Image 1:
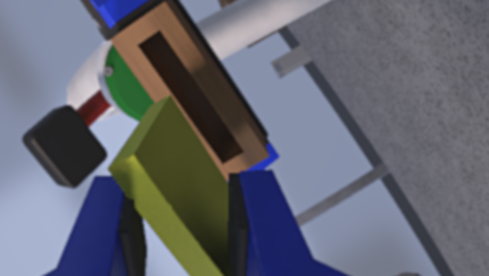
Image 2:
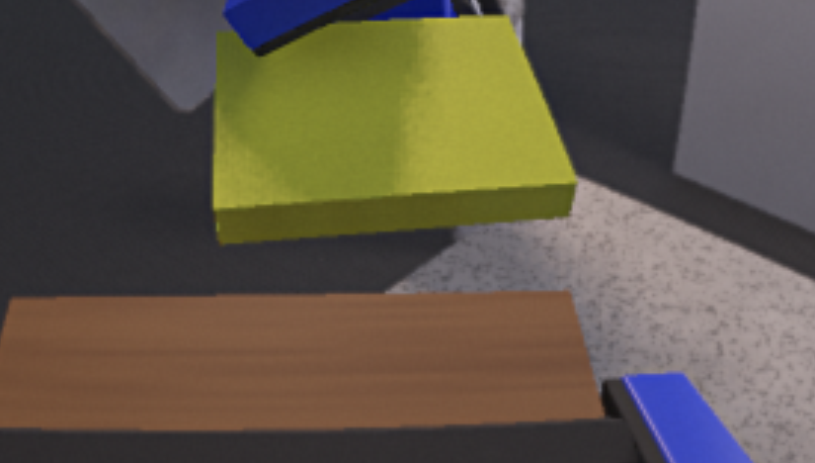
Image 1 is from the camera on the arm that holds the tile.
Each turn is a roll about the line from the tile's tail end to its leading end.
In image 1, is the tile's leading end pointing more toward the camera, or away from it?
away

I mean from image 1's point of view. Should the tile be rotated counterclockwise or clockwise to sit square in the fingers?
clockwise

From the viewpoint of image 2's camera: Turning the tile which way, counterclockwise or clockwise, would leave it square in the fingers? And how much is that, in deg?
counterclockwise, 30°
